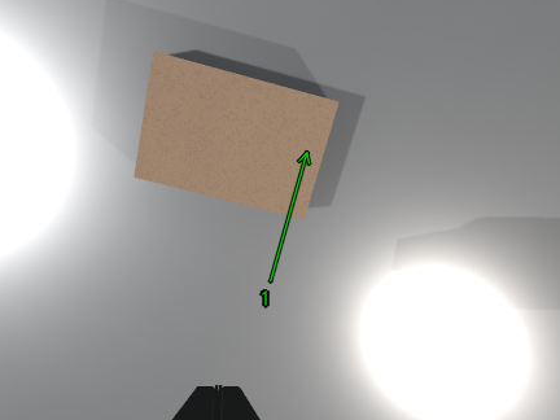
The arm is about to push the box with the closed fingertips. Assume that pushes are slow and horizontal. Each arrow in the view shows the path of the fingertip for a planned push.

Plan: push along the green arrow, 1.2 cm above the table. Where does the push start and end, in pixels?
From [270, 281] to [306, 152]

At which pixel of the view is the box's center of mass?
[233, 138]

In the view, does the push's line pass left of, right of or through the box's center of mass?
Right of it

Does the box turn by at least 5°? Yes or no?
Yes
